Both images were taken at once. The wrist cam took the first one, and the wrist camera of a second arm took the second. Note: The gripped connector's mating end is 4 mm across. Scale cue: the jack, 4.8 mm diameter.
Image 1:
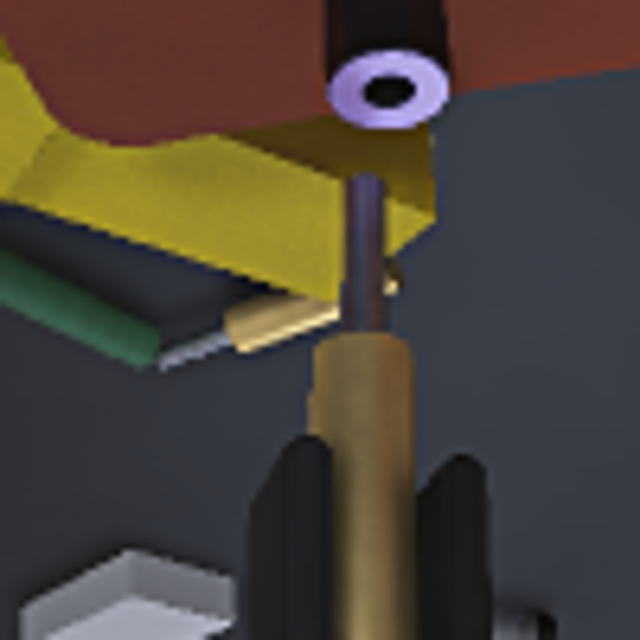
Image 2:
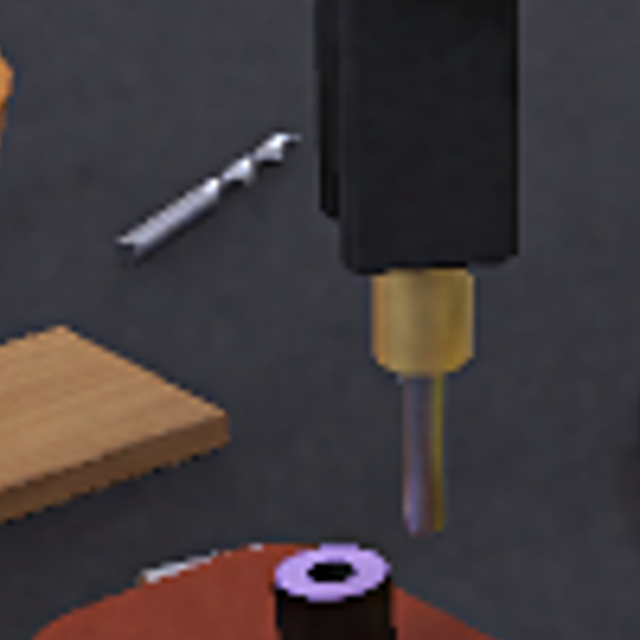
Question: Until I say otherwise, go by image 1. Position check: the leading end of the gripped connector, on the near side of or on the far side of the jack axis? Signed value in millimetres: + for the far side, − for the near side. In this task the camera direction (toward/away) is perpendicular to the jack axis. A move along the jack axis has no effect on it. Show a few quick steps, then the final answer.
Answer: Image 1: leading end at (364, 182), jack at (388, 91)
Image 2: leading end at (426, 528), jack at (331, 572)
Let g be the gap along the axis, d the offset away from image 1's camera, and s the offset to the right in image 1
s ≈ -2.6 mm
In image 1 it looks 8.0 mm out along the axis: 0.77 g + 0.64 d + 0.01 s = 8.0
In image 2 it looks 9.2 mm across the axis (right is positive): 0.9 d - 0.44 s = 9.2
Solving: g = 3.0 mm, d = 9.0 mm
Answer: 9.0
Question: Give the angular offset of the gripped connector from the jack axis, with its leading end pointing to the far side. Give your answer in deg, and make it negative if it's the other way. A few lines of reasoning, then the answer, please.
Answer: Leading end at (364, 182)
30 mm back along its center line: (363, 487)
If it were straight, that would be at (382, 484)
The difference has a component of 1.9 px to the far side
At about 5.19 px/mm, that's 1.9 / 5.19 = 0.4 mm
Its back end leans asin(0.4 / 30) = 1° that way, so its leading end points to the near side
Answer: -1
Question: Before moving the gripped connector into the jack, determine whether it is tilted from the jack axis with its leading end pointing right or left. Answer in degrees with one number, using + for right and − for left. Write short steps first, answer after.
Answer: Leading end at (364, 182)
30 mm back along its center line: (363, 487)
If it were straight, that would be at (382, 484)
The difference has a component of 19.6 px left
At about 12.44 px/mm, that's 19.6 / 12.44 = 1.6 mm
Its back end leans asin(1.6 / 30) = 3° that way, so its leading end points right
Answer: 3
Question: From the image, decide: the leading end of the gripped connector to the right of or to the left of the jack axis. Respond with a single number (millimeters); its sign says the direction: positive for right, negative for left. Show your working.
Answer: Leading end at (364, 182), jack at (388, 91)
Gap along the axis ≈ 3.0 mm
Pushed straight in, it lands at (363, 155)
Its miss has a component of 29.1 px left
Scale that way ≈ 11.25 px/mm
Offset = 29.1 / 11.25 = 2.6 mm
Answer: -2.6
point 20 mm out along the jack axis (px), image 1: (402, 285)
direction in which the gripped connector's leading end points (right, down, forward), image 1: [-0.04, -0.90, 0.42]
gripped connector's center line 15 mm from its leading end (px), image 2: (423, 384)
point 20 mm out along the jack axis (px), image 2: (316, 376)
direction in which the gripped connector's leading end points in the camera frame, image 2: [-0.02, 0.89, 0.46]
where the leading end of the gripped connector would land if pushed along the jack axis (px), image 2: (428, 557)
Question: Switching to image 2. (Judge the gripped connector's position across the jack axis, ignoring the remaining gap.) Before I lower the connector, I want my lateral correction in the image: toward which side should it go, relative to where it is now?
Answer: The left.
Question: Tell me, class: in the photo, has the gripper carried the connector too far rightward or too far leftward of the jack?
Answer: It has carried it too far rightward.
